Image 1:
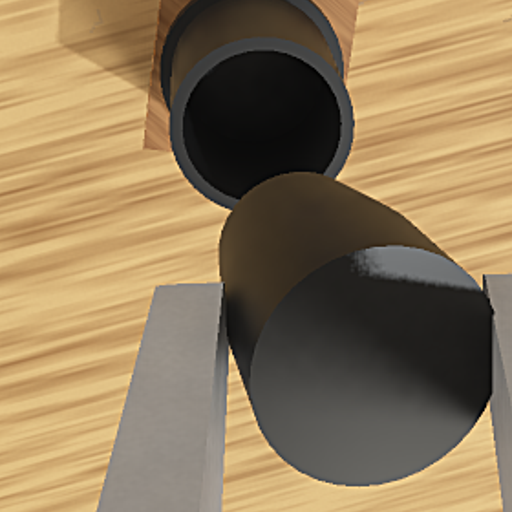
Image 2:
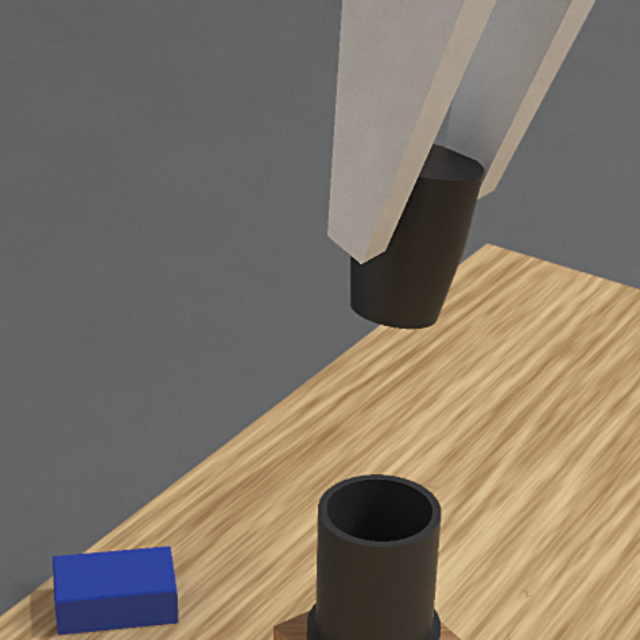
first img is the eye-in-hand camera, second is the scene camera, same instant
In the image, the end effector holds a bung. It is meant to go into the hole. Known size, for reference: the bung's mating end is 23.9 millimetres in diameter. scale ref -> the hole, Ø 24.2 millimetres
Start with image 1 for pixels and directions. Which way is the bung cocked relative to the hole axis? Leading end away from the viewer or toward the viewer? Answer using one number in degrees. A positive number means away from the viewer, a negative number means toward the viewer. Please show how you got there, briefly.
Leading end at (295, 246)
30 mm back along its center line: (369, 356)
If it were straight, that would be at (318, 357)
The difference has a component of 10.8 px away from the viewer
At about 9.31 px/mm, that's 10.8 / 9.31 = 1.2 mm
Its back end leans asin(1.2 / 30) = 2° that way, so its leading end points toward the viewer
So: -2

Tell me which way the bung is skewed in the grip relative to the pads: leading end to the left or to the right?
Left

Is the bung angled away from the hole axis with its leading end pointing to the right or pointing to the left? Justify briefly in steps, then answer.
Leading end at (295, 246)
30 mm back along its center line: (369, 356)
If it were straight, that would be at (318, 357)
The difference has a component of 50.7 px to the right
At about 10.24 px/mm, that's 50.7 / 10.24 = 5.0 mm
Its back end leans asin(5.0 / 30) = 10° that way, so its leading end points to the left
So: Left
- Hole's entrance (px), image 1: (262, 127)
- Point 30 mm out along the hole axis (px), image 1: (273, 191)
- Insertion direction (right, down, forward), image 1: [-0.11, -0.28, 0.95]
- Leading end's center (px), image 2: (394, 310)
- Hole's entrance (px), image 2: (379, 509)
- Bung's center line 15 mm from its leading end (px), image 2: (406, 243)
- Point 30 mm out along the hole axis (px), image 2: (385, 397)
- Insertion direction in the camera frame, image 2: [-0.07, 0.82, 0.57]
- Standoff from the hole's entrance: 50.6 mm
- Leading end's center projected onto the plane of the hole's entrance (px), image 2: (383, 507)
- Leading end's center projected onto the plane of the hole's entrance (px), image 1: (271, 127)
